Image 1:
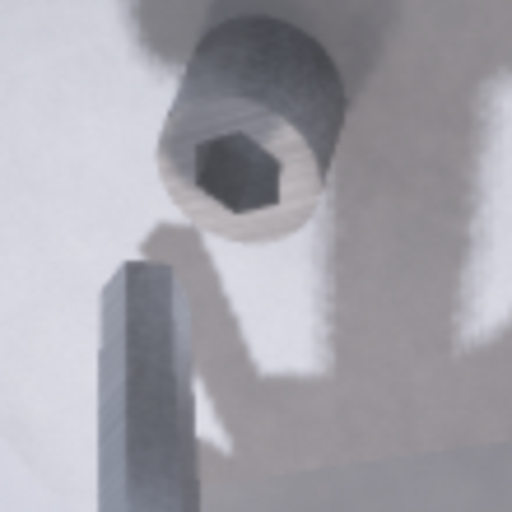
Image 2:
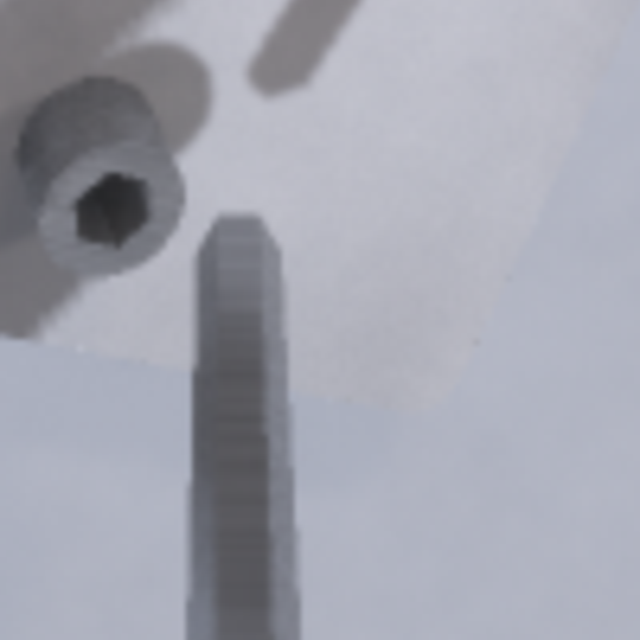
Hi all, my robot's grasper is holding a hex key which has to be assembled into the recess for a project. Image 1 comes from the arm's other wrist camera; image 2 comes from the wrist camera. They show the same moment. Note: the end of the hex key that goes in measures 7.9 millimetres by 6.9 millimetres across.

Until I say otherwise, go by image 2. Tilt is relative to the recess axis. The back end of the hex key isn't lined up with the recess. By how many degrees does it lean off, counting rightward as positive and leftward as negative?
-14°
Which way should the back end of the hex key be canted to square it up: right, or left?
It should be canted right.
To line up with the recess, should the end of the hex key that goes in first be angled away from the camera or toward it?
toward
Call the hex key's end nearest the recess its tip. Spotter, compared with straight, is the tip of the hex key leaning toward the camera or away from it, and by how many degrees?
Away from the camera, 13°
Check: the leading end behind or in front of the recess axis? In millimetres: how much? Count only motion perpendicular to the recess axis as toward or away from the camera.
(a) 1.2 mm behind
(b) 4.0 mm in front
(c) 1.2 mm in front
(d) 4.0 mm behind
d
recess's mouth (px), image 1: [238, 174]
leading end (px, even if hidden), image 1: [144, 294]
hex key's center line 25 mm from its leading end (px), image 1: [148, 483]
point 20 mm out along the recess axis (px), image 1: [177, 342]
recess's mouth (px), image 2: [113, 210]
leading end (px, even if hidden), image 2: [239, 248]
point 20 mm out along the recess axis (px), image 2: [172, 363]
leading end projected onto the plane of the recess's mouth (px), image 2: [214, 194]
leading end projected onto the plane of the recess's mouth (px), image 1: [167, 233]
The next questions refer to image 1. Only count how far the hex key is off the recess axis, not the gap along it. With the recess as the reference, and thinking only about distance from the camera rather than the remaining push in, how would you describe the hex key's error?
Further from the camera than the target
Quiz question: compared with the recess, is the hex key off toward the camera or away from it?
Away from it
